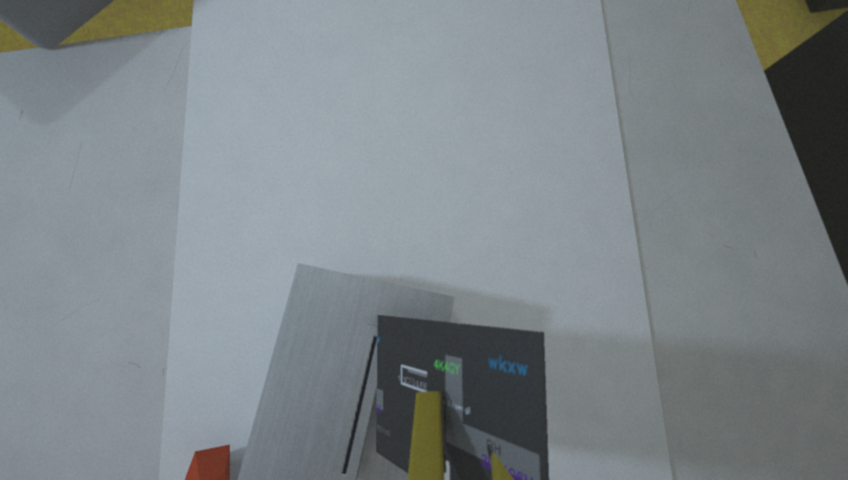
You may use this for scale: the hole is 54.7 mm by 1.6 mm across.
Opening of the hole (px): [360, 403]
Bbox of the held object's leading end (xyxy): [375, 318, 379, 448]
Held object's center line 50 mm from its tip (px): [453, 411]

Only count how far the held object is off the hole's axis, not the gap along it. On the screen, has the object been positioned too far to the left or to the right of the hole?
It has been positioned too far to the right.

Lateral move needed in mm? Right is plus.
-7 mm

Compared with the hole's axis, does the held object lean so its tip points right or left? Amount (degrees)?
Left, 32°

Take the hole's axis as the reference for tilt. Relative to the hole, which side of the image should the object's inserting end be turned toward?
Right

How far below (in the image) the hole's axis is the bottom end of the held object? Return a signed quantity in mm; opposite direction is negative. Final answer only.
-9

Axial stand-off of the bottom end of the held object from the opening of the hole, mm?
Hard to tell when looking along the axis: roughly 1 to 21 mm. A look from the side would settle it.
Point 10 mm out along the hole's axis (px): [357, 407]

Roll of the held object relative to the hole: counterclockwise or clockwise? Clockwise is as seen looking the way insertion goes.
Counterclockwise

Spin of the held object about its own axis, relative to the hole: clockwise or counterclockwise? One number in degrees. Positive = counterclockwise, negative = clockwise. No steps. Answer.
+14
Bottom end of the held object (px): [377, 381]
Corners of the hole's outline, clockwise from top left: [373, 337], [377, 338], [346, 472], [342, 472]

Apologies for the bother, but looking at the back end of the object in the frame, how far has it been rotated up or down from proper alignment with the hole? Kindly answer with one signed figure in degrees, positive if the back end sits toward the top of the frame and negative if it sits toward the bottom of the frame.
-4°

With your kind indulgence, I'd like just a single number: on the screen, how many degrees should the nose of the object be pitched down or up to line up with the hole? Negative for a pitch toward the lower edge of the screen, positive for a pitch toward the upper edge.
-4°
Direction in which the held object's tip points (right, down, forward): [-0.56, 0.10, 0.82]

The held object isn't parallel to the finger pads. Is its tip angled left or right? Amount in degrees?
Left, 36°
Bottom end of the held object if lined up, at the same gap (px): [359, 405]
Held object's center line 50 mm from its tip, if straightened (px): [365, 404]
